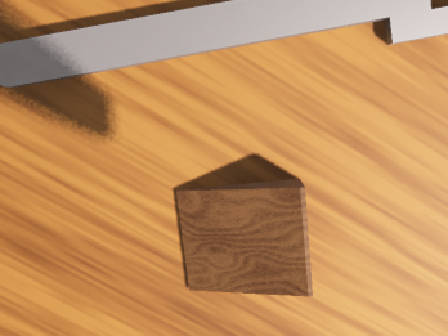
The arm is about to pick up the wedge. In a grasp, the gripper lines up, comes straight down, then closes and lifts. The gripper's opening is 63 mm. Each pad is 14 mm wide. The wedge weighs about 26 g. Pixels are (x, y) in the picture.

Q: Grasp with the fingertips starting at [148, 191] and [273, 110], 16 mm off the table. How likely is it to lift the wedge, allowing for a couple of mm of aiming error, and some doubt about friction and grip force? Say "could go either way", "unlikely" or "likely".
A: unlikely
